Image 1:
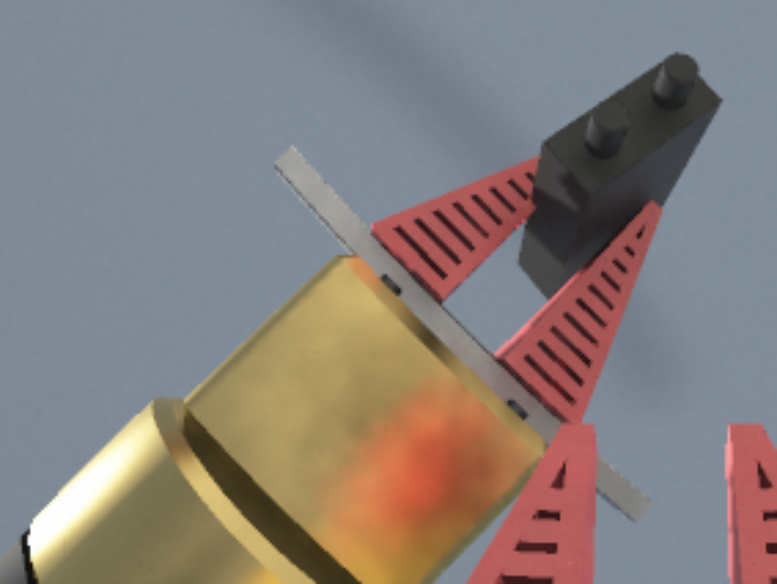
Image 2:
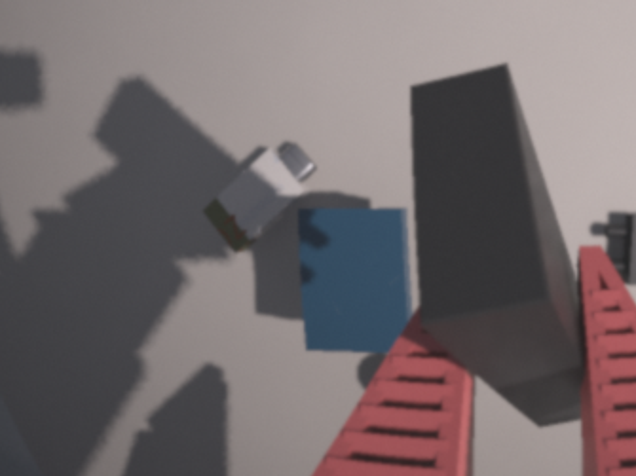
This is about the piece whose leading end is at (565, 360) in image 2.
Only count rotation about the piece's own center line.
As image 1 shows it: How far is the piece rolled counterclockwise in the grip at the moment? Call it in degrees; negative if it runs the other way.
-9
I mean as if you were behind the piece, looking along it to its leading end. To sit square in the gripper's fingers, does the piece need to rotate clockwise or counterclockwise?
clockwise
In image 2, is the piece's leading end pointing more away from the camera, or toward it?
away
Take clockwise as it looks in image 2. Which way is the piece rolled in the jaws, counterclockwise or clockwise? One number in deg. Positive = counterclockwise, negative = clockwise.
9
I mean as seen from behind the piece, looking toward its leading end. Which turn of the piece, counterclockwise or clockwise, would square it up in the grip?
clockwise
